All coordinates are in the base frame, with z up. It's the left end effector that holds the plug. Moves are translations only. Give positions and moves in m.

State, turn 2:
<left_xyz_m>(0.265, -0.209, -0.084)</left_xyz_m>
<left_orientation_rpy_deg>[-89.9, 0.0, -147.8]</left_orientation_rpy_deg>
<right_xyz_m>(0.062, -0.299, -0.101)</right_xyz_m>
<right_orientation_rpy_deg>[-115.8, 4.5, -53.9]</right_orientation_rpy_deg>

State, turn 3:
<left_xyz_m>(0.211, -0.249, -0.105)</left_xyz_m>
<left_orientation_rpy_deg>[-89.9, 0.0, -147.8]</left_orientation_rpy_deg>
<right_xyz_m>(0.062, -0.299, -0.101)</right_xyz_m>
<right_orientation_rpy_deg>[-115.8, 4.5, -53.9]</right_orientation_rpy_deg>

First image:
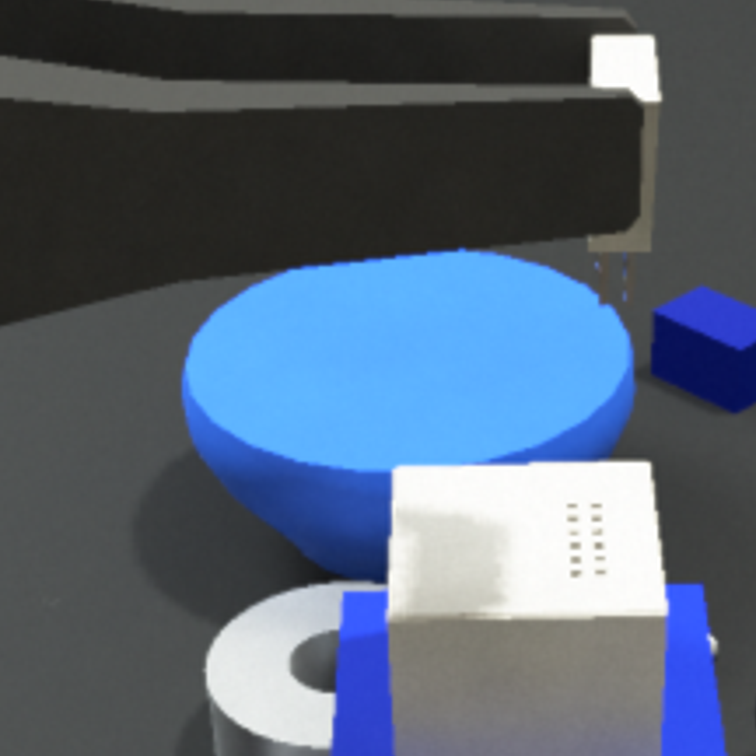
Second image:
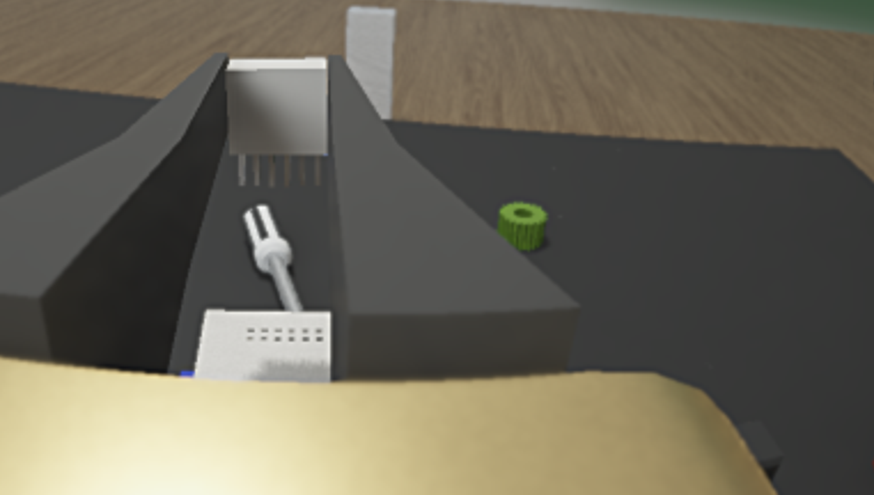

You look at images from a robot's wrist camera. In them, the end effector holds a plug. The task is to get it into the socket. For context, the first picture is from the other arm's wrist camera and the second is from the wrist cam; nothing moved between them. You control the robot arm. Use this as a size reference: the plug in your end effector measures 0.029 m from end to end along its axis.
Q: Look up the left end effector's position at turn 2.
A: (0.265, -0.209, -0.084)
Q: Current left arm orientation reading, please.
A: [-89.9, 0.0, -147.8]
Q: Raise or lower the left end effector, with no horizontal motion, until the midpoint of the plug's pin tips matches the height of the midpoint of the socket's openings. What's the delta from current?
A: (0.000, 0.000, -0.042)
